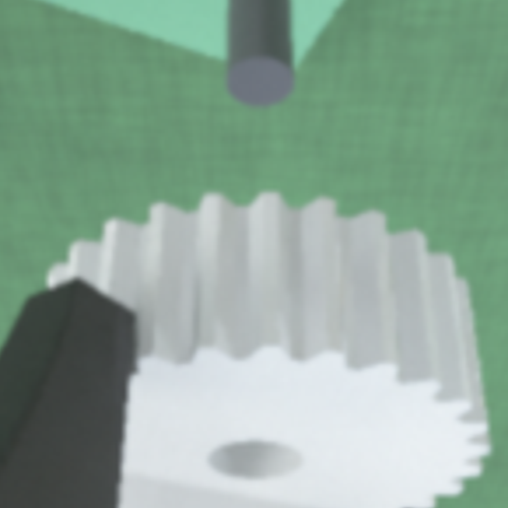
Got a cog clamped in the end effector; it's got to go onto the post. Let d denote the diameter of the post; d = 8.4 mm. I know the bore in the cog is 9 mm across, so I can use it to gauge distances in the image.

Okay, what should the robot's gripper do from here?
Shift the cog 1 mm right and 1 mm closer to the camera. Then push it straight on.
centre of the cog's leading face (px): [256, 321]
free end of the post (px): [260, 82]
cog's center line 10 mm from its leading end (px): [255, 412]
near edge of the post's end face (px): [260, 57]
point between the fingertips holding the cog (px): [262, 415]
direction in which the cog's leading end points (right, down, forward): [0.00, -0.80, 0.61]
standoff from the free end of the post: 33 mm
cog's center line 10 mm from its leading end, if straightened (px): [256, 411]
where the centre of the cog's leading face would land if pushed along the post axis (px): [254, 85]
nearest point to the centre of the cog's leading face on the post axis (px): [262, 318]
